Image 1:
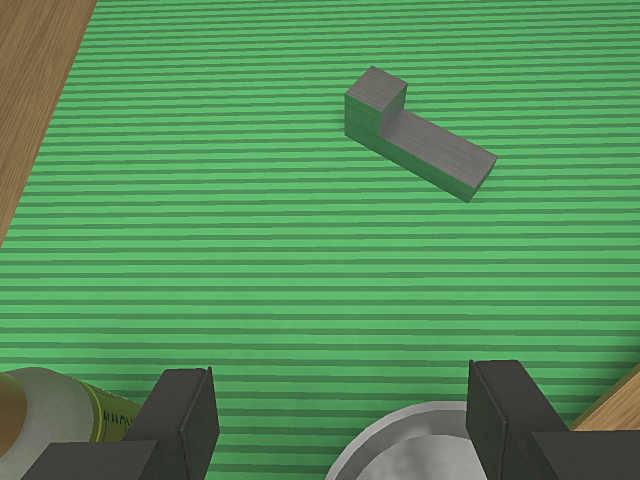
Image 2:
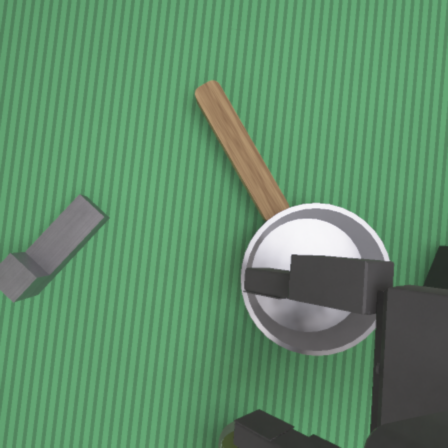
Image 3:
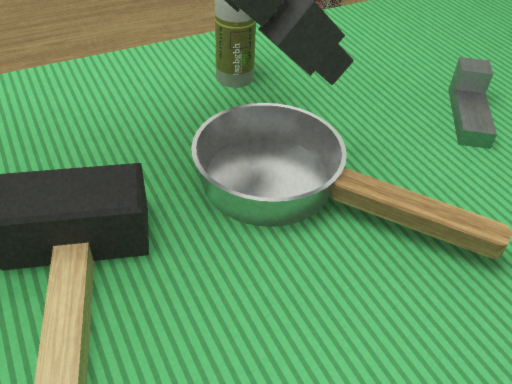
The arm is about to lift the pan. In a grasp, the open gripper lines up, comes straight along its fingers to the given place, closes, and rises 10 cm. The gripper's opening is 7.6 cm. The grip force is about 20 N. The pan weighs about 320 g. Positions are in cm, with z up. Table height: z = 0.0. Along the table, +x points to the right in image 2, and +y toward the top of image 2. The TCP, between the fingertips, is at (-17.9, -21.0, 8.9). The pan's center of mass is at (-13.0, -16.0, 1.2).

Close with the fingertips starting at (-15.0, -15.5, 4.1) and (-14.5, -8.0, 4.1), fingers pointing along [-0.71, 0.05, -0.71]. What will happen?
It slips out of the fingers as they lift.
